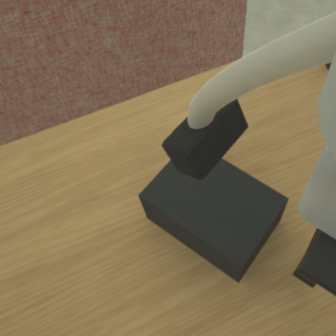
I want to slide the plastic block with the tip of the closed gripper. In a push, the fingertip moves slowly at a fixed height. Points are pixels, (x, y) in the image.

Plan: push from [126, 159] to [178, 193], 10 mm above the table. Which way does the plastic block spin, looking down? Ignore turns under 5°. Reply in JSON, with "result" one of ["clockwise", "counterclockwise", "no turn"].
{"result": "no turn"}
